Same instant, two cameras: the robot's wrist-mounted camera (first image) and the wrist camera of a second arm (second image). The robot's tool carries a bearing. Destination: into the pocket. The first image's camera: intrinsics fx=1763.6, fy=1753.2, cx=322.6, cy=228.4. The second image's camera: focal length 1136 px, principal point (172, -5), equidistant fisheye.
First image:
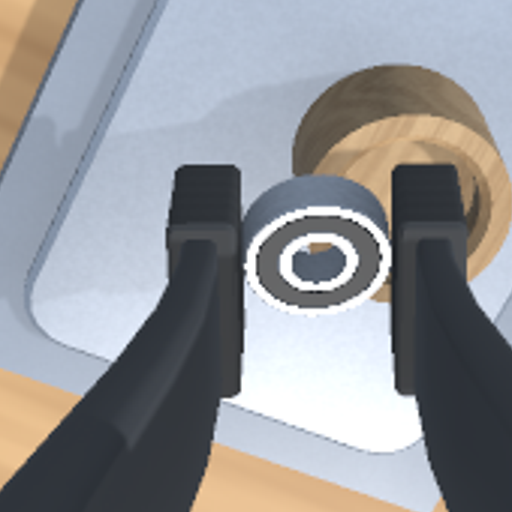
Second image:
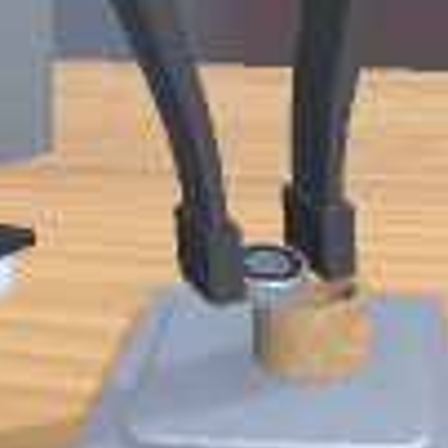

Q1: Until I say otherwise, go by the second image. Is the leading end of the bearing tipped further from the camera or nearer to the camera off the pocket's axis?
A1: further
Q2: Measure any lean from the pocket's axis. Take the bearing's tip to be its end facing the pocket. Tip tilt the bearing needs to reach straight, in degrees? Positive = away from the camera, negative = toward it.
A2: -12°
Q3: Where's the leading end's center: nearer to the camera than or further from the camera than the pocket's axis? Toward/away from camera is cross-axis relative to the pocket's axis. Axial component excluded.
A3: nearer
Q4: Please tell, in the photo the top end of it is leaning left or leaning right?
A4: right
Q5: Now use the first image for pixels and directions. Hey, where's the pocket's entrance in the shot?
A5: (408, 211)
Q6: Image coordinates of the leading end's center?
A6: (314, 231)
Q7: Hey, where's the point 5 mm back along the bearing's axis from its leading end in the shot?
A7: (318, 262)
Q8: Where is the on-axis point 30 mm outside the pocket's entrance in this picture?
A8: (451, 354)
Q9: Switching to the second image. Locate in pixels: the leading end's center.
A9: (265, 284)
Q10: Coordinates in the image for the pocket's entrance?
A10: (312, 288)
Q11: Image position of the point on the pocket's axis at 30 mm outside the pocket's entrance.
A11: (316, 141)
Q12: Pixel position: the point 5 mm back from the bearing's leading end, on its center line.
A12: (267, 262)
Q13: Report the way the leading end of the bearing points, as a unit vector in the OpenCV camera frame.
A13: [-0.06, 0.95, 0.30]
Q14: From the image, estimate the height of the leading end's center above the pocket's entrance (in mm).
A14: 2.4 mm
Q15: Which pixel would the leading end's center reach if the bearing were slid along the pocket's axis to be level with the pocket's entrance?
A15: (264, 296)
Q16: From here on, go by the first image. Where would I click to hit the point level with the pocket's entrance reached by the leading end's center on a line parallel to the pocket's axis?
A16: (312, 221)
